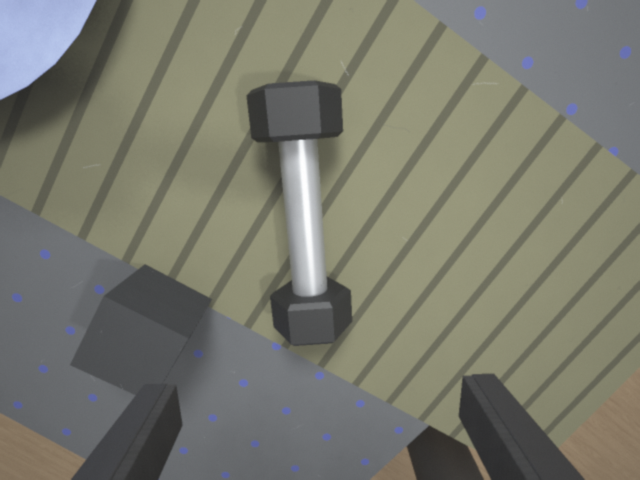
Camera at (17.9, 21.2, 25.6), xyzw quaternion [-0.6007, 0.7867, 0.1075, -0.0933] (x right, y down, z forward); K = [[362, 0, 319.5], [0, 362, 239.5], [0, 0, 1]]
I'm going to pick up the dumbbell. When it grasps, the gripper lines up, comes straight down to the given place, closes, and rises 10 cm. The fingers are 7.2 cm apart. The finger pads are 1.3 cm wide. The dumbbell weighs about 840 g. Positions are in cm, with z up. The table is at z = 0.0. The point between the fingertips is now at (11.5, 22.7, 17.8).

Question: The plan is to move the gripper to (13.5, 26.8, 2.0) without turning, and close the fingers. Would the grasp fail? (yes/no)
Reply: yes
